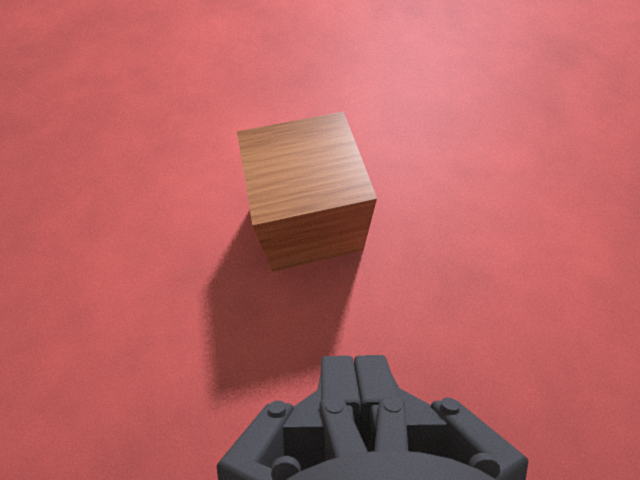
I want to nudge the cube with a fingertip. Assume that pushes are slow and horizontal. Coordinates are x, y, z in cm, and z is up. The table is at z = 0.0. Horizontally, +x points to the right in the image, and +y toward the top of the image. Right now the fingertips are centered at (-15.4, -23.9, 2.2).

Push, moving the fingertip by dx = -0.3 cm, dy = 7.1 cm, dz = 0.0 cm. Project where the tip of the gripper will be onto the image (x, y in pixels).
(339, 210)

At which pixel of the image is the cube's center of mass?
(305, 196)

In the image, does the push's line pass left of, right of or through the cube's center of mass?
Right of it

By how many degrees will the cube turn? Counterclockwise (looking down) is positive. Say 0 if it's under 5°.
14
